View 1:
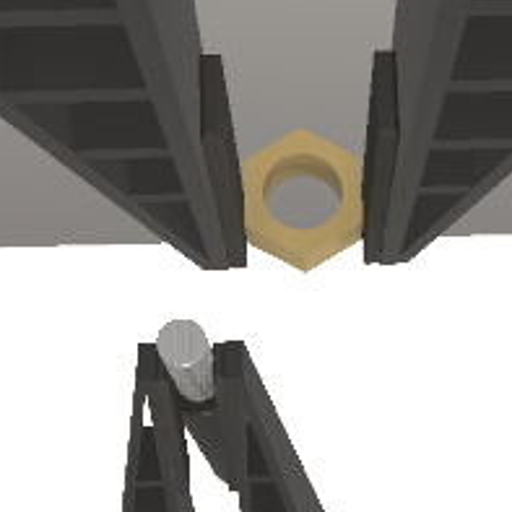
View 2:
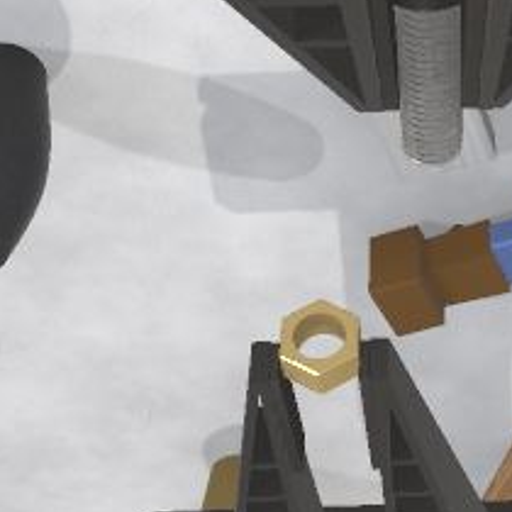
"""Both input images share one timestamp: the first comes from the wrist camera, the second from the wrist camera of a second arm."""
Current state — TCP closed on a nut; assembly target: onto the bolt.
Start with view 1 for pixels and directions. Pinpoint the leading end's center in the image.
(303,211)

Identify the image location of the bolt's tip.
(181,341)

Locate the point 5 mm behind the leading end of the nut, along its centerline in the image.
(302,197)

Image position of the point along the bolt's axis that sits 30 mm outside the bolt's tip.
(156,288)

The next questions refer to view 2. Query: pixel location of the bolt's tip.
(432,144)

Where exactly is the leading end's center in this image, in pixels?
(319,335)

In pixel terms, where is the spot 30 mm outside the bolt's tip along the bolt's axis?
(435,272)

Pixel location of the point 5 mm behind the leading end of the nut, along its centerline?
(322,350)

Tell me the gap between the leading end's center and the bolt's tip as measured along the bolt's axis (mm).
51

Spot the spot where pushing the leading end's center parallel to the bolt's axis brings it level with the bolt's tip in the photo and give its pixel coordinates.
(280,134)

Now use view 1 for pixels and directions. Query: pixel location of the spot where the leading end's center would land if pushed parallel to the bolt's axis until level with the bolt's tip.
(307,322)

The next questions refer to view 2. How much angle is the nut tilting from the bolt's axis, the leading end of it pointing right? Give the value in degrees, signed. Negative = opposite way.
0.0

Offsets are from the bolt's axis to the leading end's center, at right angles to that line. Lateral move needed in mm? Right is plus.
19 mm

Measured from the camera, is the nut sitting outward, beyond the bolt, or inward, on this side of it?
Outward

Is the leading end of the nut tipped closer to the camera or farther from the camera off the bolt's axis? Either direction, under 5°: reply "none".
none
